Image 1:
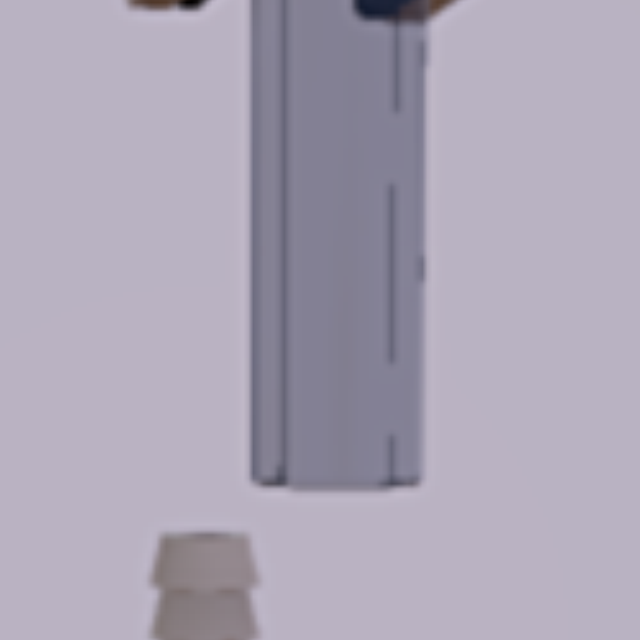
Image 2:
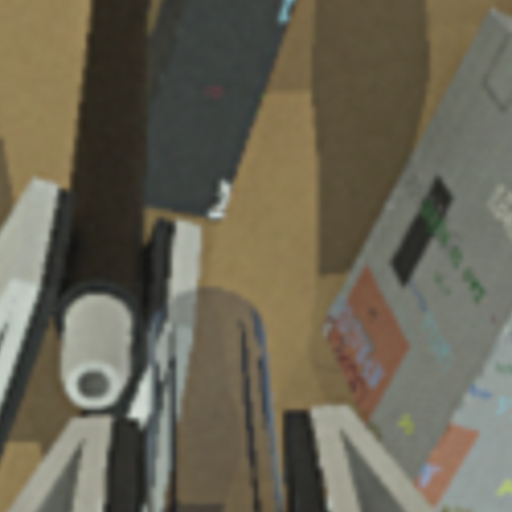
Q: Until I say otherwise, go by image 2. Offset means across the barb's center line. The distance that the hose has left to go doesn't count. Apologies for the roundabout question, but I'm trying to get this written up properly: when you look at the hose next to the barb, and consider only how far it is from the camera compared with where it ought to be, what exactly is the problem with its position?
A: It's too close to the camera

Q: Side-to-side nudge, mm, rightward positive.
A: -10.6 mm

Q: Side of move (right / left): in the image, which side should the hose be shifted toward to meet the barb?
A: Left
